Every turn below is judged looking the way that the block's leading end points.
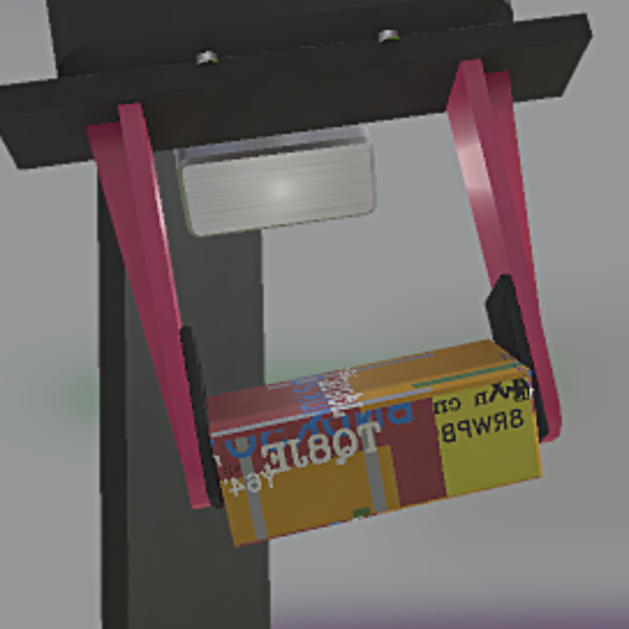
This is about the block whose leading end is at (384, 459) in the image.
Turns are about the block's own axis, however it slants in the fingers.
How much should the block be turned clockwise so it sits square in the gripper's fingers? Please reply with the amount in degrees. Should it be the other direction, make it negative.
-2
